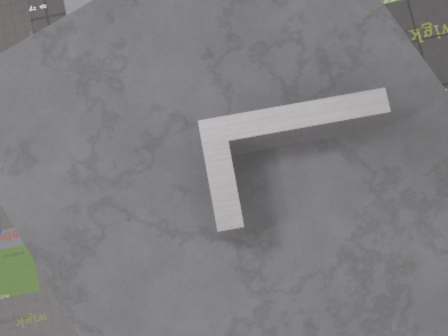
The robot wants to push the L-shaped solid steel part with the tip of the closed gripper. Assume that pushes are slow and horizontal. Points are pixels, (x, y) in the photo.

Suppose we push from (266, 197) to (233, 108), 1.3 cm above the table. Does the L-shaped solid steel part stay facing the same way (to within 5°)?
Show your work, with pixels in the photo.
In the photo, it goes mostly up.
The center of mass is at (272, 145).
The push's line passes left of the center of mass.
Pushing up, left of the center of mass, turns it clockwise.
Answer: No
